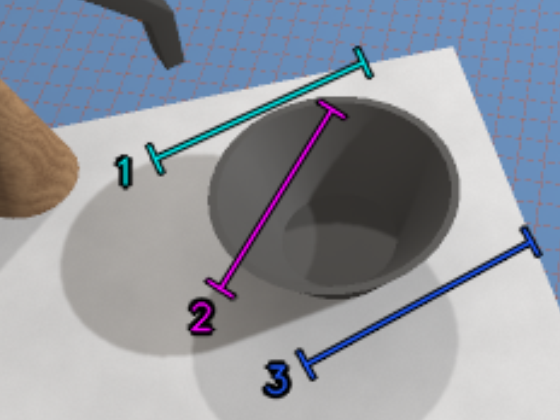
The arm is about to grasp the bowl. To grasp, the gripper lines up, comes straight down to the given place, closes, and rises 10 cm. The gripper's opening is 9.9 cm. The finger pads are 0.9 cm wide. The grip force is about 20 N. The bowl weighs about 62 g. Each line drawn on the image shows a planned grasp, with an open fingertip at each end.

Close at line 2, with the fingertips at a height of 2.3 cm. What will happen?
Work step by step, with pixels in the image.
Open fingertips: (220, 288) and (331, 109)
Way in: clear.
The fingers overlap it by 1.4 cm from their tips.
Width at the pads: 8.7 cm
Once gripped, the pads press on it about 20° from head-on.
Weight: about 62 g
Center of mass: (337, 220), 2.6 cm horizontally from the middle of where it's gripped
The pads can hold that.
Answer: It's held firmly, and lifts cleanly.
